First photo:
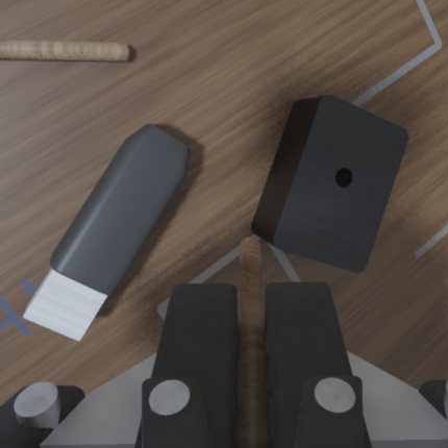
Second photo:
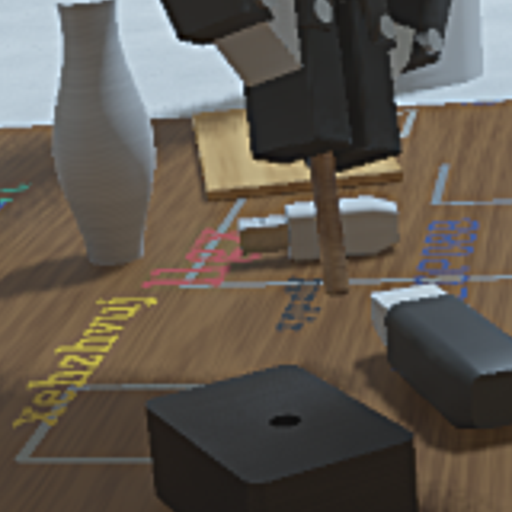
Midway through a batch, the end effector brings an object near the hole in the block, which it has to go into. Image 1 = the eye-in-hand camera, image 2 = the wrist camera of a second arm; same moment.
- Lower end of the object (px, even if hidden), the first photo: x=250, y=244
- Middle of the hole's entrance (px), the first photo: x=344, y=177
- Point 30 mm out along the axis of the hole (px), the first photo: x=424, y=191
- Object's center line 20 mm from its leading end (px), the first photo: x=251, y=306
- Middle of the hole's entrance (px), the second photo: x=285, y=421
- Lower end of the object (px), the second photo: x=337, y=294
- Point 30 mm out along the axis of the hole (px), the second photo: x=269, y=243
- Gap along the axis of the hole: 10 mm
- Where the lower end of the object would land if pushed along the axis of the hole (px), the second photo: x=342, y=350
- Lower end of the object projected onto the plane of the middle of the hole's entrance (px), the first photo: x=235, y=234

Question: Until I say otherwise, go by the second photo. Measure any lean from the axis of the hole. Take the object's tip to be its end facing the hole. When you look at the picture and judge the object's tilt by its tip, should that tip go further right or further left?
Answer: The tip should go further left.

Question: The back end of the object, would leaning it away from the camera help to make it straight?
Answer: No

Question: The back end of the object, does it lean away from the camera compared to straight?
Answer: Yes

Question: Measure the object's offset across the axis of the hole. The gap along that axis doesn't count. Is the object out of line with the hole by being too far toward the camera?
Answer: No

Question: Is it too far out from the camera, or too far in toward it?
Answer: Too far out from the camera, 31 mm.

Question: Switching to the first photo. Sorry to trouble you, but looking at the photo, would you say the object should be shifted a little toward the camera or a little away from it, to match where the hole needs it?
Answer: away

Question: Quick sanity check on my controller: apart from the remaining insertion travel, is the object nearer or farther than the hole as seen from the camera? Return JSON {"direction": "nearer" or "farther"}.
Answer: {"direction": "nearer"}
